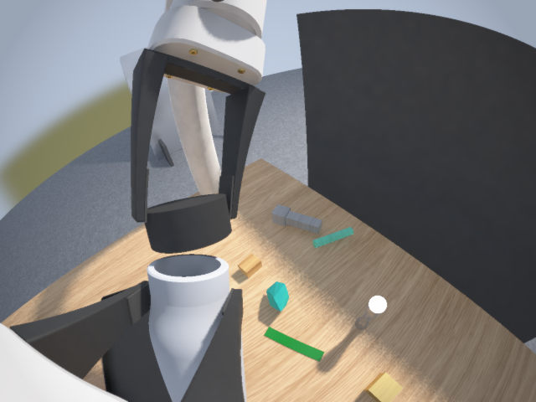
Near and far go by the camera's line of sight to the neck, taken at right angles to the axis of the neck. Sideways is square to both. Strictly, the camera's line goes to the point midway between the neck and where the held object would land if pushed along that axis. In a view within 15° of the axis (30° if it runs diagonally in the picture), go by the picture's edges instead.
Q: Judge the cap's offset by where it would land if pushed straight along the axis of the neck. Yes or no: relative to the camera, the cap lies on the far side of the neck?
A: Yes
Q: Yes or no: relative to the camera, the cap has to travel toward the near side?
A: Yes
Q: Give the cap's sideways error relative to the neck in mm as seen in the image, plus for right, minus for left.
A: +3.3 mm
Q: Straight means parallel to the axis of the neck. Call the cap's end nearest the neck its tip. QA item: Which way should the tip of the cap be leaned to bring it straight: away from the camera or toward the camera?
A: The tip should be leaned 4.1° toward the camera.
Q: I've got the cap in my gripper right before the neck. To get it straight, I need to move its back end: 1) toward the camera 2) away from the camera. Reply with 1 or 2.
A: 2
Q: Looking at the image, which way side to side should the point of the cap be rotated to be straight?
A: Left
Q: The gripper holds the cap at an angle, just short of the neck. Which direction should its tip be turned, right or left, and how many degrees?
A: Left, 10.6 degrees
